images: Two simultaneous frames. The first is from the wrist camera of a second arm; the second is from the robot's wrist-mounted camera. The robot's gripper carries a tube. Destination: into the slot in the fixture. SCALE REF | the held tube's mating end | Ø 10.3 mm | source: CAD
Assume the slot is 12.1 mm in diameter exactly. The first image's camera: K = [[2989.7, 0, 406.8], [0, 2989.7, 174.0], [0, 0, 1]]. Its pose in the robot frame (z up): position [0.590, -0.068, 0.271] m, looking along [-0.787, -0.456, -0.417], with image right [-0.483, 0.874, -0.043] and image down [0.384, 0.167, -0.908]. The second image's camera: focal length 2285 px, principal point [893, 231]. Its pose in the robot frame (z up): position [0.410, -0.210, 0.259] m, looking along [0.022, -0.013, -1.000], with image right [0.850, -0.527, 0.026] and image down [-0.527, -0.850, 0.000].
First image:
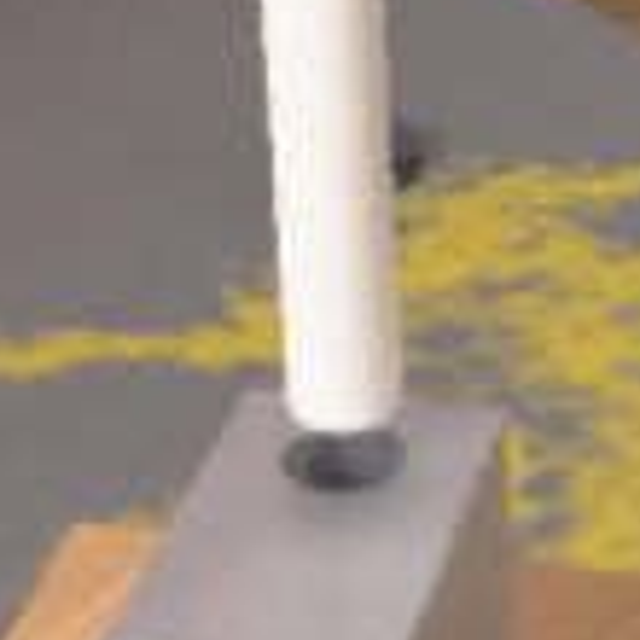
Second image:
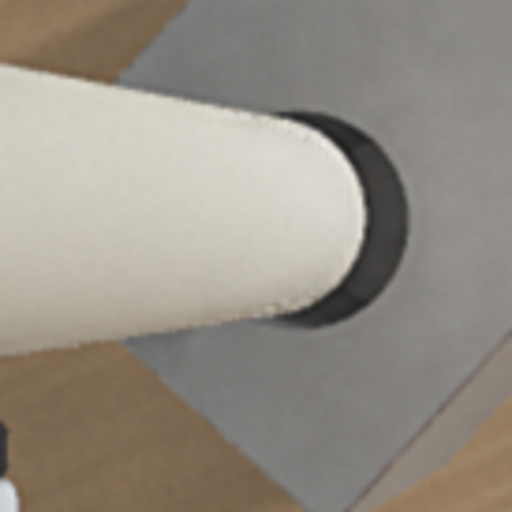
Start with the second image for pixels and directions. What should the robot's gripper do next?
It's lined up and straight, so push it straight in.
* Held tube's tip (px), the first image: [346, 407]
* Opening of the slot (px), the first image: [345, 457]
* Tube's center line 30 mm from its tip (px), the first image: [329, 106]
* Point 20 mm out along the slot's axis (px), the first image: [333, 263]
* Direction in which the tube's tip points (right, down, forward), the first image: [0.04, 0.91, 0.41]
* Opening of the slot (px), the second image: [298, 220]
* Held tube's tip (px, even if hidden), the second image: [269, 216]
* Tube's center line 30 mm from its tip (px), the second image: [80, 212]
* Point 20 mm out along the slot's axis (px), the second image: [197, 218]
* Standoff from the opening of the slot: 5.3 mm
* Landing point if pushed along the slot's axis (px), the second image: [293, 217]
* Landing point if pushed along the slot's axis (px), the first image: [349, 457]
